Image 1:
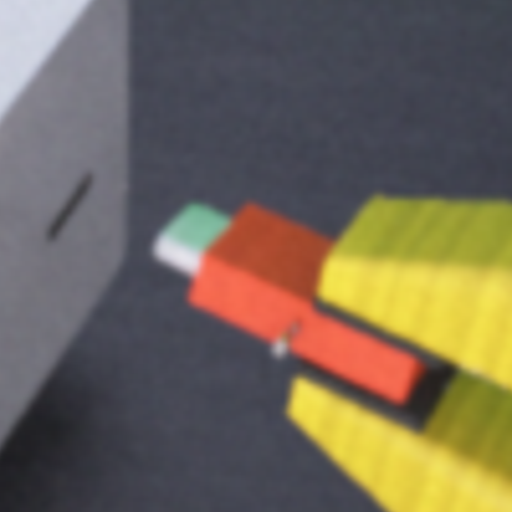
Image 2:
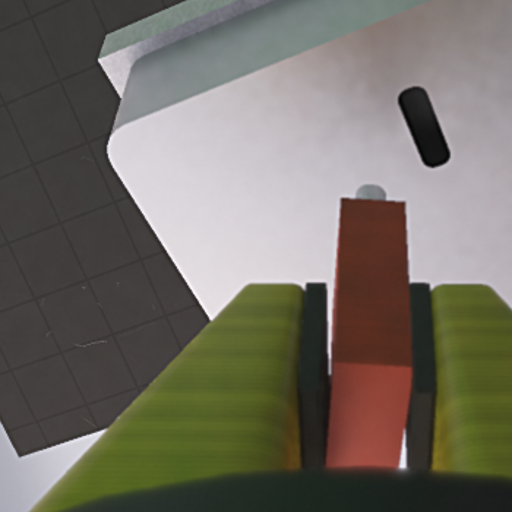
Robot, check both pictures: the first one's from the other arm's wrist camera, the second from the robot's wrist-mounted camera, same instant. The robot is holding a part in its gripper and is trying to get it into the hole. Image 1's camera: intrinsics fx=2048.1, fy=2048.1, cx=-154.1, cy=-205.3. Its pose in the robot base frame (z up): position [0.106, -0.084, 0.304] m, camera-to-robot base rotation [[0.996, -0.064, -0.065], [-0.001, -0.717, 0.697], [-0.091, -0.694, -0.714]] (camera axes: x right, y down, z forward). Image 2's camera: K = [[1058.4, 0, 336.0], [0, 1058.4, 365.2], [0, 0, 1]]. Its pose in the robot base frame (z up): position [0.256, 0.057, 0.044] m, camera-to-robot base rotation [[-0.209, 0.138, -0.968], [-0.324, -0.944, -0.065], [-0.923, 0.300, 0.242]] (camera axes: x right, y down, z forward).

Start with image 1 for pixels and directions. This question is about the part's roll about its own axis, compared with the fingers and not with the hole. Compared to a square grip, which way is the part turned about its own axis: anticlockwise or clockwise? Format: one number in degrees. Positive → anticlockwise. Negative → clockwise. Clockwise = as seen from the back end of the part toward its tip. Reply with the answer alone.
-4.2

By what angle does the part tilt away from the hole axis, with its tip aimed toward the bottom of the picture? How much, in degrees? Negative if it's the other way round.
2.1

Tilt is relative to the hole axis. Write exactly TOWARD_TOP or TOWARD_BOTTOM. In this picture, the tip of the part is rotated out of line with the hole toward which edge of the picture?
TOWARD_BOTTOM

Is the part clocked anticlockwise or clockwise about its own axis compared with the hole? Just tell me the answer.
Clockwise

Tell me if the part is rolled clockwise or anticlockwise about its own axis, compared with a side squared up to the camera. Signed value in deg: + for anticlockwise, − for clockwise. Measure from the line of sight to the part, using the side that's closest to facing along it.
34.0

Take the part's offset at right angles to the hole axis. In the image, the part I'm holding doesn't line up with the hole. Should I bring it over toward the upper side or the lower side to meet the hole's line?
lower

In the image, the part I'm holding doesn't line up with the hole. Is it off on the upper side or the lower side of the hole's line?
upper

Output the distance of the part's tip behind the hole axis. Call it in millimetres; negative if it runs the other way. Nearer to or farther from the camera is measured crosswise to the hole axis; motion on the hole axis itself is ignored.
-8.2

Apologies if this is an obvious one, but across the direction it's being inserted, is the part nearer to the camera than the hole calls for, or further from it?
nearer
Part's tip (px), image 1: (174, 229)
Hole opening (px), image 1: (70, 206)
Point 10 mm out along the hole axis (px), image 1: (133, 239)
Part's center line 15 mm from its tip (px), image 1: (279, 278)
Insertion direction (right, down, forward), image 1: [-0.81, -0.36, 0.45]
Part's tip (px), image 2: (367, 225)
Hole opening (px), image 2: (424, 128)
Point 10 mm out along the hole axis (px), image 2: (431, 167)
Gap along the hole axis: 16.5 mm
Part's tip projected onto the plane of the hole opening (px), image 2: (363, 156)
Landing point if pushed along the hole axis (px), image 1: (67, 174)

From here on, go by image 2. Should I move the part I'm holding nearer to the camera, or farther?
I should move it nearer.

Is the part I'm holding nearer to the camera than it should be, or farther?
It's farther than it should be.
